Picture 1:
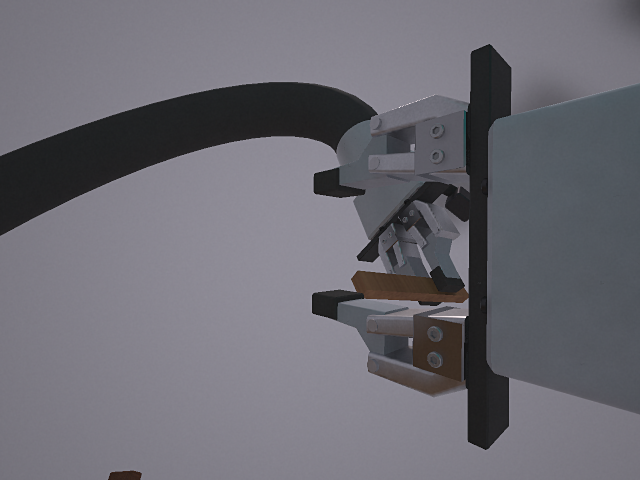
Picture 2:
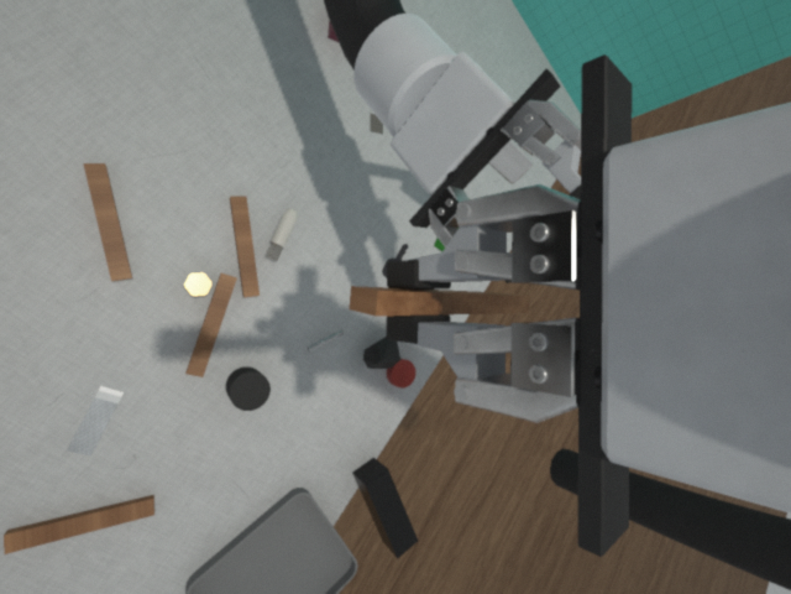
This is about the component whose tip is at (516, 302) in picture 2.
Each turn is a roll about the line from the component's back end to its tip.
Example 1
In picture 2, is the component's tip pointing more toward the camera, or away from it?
away
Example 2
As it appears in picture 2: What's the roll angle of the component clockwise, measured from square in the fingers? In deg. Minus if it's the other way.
7
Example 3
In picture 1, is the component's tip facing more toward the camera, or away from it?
toward
